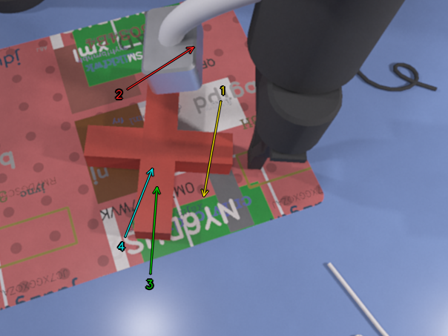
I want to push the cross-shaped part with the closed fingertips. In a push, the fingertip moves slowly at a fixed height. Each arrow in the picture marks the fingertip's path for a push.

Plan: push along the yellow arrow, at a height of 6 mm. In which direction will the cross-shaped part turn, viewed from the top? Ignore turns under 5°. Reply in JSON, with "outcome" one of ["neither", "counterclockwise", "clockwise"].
{"outcome": "clockwise"}
